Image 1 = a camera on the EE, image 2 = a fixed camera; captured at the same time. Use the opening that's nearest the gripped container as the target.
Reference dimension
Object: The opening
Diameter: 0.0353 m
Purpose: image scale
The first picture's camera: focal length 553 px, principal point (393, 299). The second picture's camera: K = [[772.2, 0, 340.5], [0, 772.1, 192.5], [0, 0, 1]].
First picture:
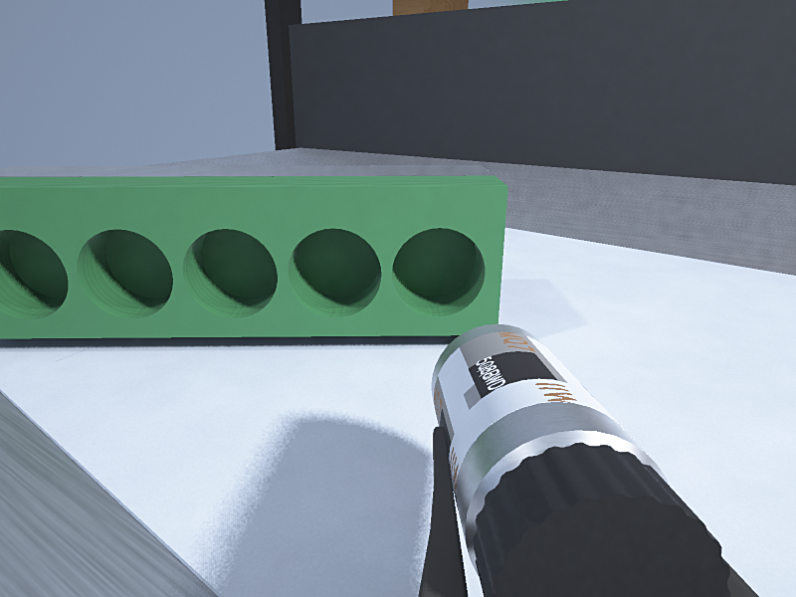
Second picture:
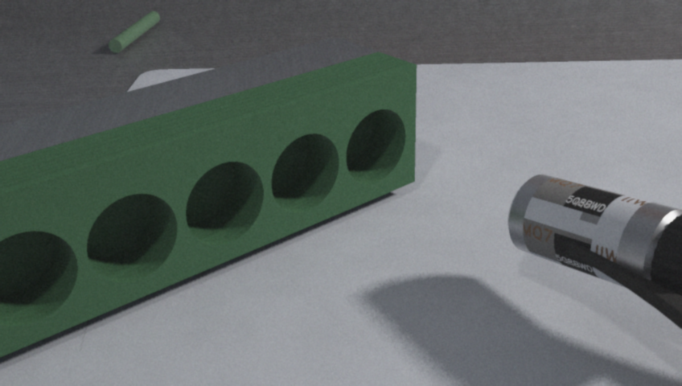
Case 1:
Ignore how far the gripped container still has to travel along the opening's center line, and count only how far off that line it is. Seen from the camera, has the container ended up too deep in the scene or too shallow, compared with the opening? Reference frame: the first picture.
Too deep

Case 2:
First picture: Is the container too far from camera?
Yes

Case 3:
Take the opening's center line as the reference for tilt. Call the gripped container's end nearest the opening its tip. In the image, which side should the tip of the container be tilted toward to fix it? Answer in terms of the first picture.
Right

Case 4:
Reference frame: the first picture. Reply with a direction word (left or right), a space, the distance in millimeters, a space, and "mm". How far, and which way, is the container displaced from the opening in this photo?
right 5.0 mm

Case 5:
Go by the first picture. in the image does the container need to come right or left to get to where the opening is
left

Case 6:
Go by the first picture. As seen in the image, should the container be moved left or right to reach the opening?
Left

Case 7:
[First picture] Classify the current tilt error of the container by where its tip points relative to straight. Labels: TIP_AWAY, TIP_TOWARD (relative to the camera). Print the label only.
TIP_AWAY

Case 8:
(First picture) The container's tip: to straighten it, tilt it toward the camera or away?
Toward, by 7.2°.

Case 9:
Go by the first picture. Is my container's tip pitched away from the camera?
Yes.
